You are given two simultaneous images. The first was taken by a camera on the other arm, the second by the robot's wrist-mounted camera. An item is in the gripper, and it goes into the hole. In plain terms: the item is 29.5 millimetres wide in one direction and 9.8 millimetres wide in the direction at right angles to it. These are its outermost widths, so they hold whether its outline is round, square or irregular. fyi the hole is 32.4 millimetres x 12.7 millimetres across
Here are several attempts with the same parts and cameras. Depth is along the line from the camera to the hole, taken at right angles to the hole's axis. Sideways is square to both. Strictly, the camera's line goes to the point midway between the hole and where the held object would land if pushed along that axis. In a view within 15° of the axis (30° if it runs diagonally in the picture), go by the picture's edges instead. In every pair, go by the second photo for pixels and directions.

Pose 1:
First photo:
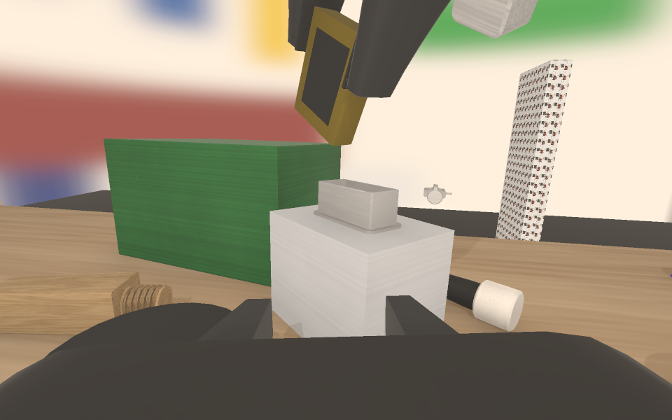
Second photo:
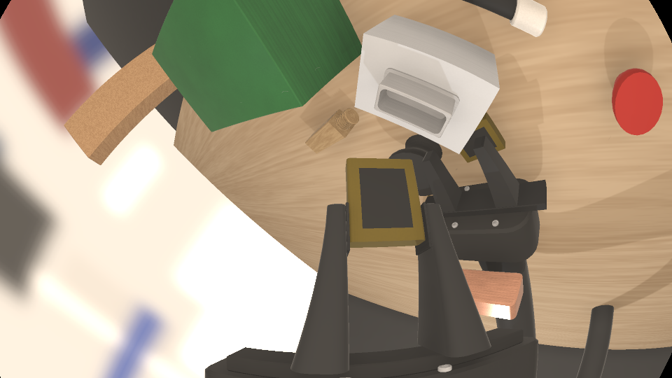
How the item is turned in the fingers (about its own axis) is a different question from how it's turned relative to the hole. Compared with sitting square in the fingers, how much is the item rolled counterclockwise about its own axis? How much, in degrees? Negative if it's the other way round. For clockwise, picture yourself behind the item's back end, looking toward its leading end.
0
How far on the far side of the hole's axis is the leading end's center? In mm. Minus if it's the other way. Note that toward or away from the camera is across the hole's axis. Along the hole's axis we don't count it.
16.4
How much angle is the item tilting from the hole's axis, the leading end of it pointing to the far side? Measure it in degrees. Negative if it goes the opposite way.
-1
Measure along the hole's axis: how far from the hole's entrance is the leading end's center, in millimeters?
24.2 mm

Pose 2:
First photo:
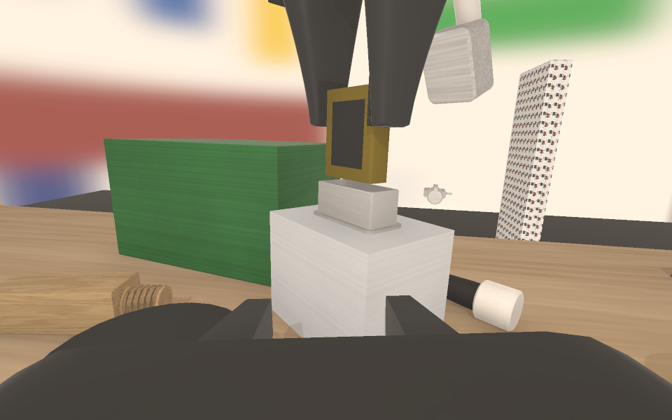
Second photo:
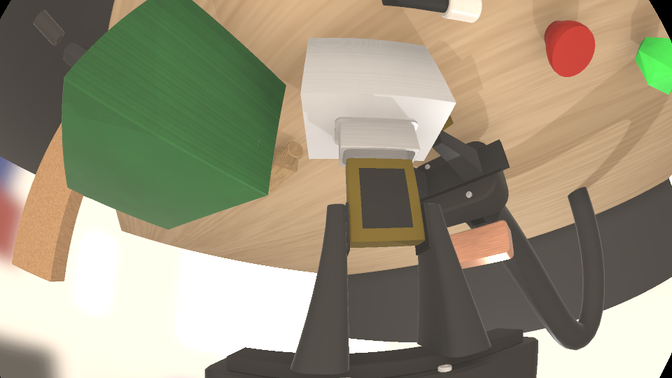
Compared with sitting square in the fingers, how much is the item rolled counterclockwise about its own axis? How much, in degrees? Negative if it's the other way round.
0
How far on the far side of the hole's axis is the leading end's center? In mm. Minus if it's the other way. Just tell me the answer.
1.1
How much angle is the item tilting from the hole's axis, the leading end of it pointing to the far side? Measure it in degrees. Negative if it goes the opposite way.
0
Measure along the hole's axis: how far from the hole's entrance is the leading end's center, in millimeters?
2.8 mm

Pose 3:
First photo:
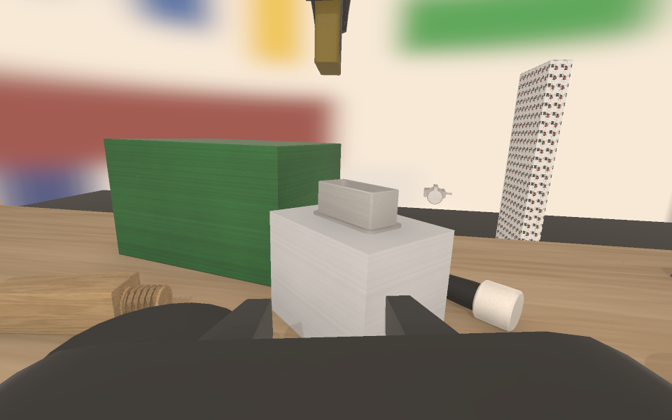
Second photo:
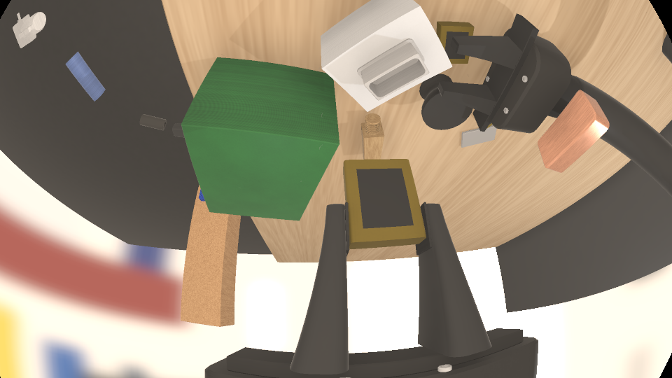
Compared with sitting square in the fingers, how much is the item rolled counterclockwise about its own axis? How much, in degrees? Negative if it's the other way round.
0
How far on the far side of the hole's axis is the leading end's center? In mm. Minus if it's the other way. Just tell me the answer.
6.1
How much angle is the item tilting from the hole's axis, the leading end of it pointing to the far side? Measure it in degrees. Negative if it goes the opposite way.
0
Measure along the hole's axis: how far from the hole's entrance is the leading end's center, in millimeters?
49.2 mm

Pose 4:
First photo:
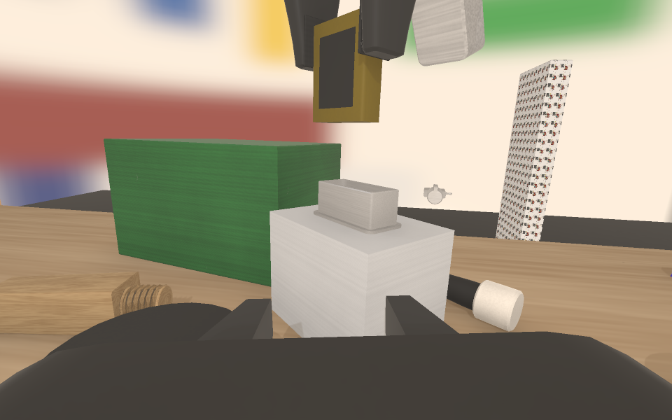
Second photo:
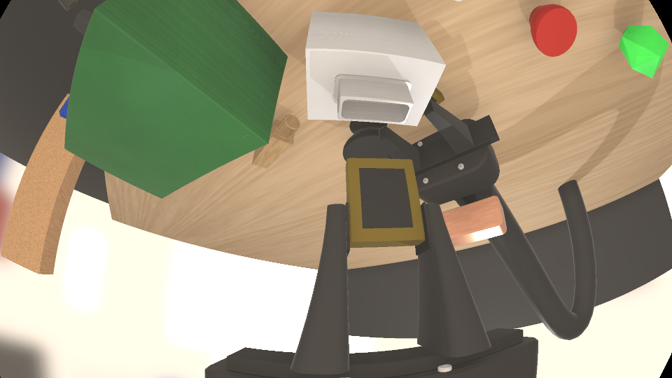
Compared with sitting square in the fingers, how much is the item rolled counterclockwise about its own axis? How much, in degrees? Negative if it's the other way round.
0
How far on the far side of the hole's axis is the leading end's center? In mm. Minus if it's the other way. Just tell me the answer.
8.0
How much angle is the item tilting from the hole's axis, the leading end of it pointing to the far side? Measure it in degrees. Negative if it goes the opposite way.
0
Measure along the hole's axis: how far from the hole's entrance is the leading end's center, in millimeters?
25.5 mm

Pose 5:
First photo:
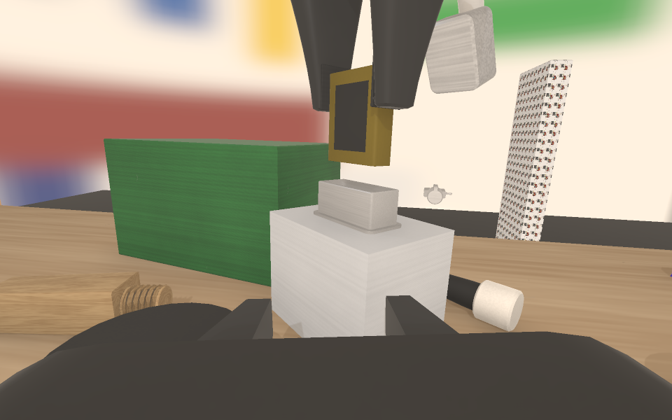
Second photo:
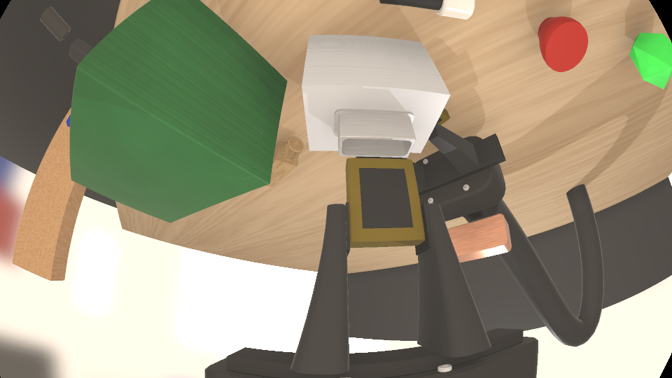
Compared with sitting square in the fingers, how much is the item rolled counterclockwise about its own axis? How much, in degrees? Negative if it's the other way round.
0
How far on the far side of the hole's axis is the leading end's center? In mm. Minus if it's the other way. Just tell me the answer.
0.0
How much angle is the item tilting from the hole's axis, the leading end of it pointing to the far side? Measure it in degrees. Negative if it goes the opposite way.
0
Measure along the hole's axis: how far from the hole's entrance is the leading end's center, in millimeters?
9.4 mm
